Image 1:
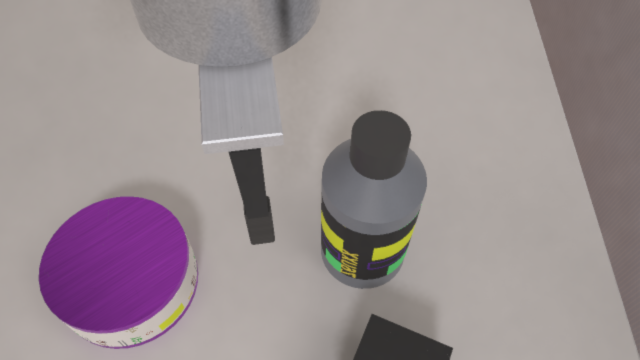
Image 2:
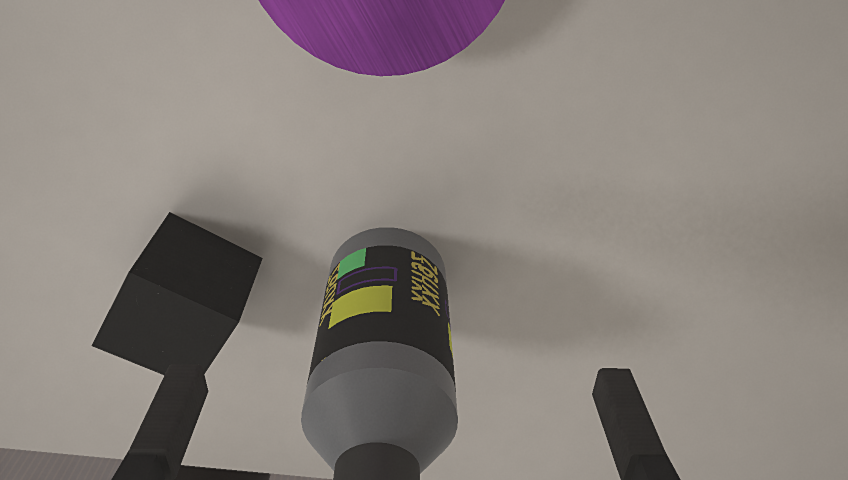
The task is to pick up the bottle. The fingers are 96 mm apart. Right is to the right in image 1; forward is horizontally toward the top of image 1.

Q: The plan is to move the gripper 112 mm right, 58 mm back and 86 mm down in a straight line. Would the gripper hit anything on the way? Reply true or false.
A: true
